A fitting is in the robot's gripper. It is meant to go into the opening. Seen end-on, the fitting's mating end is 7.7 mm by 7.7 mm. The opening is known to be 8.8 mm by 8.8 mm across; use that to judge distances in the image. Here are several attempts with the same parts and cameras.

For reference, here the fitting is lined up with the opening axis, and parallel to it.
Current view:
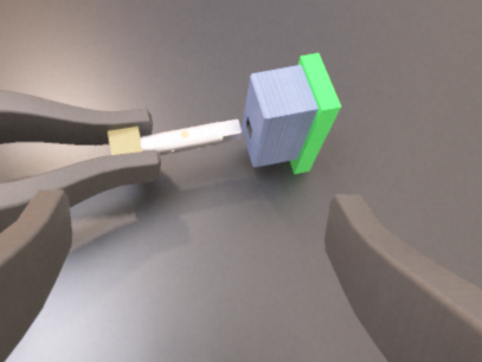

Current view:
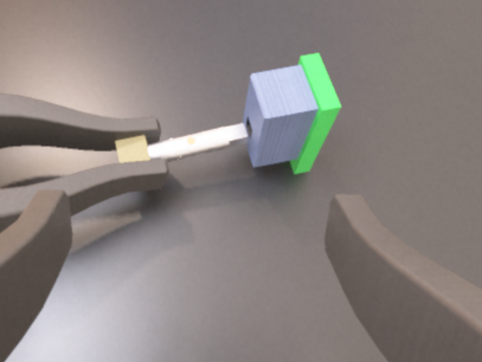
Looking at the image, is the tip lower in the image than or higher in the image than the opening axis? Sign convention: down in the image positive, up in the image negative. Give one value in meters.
+0.0022
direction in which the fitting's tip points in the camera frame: [0.97, -0.23, 0.03]

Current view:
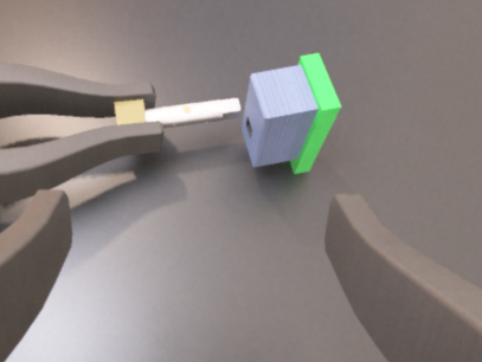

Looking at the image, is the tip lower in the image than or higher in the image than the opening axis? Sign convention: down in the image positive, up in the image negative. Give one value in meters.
-0.0104
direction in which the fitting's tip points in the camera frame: [0.99, -0.14, 0.08]

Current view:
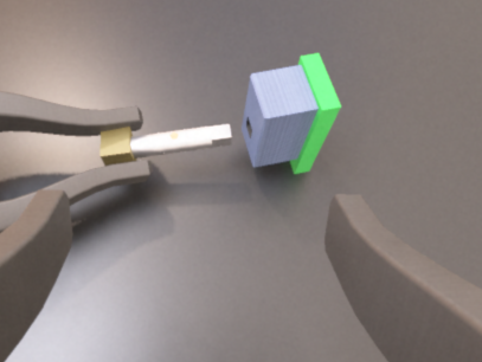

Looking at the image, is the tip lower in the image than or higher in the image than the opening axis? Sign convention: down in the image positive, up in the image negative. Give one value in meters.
+0.0016
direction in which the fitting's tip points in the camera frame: [0.99, -0.13, -0.06]

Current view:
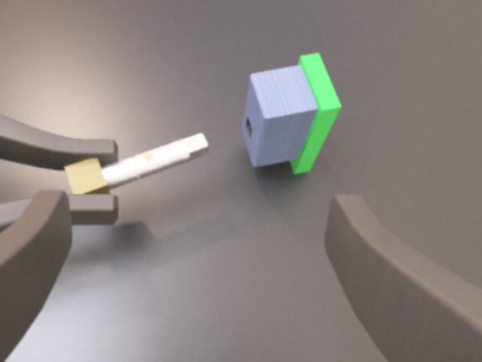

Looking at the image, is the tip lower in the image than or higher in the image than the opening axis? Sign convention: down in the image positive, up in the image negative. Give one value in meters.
+0.0034
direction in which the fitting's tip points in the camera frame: [0.93, -0.34, 0.15]

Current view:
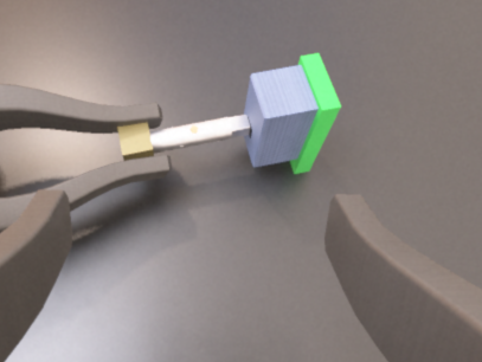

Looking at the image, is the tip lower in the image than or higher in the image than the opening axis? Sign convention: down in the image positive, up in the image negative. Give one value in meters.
-0.0016
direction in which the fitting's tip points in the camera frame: [0.98, -0.19, 0.08]

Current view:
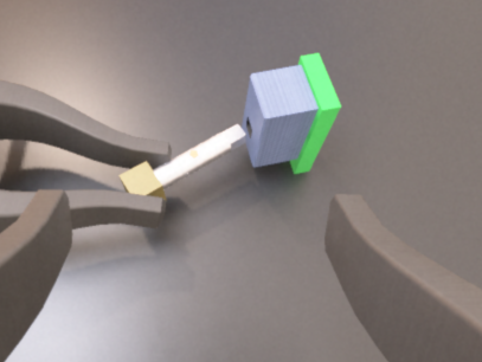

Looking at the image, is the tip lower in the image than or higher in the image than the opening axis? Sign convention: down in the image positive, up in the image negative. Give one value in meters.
+0.0020
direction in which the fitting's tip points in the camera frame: [0.85, -0.49, 0.19]

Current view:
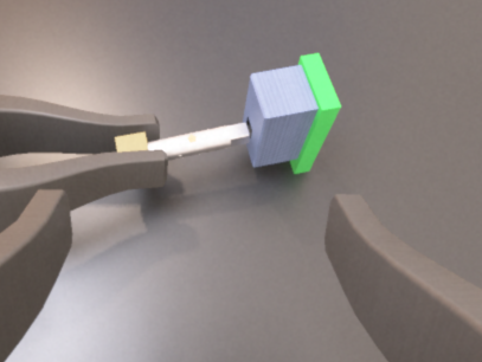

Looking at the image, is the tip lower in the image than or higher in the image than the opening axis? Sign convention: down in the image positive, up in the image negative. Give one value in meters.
+0.0022
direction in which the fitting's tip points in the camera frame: [0.98, -0.21, 0.04]
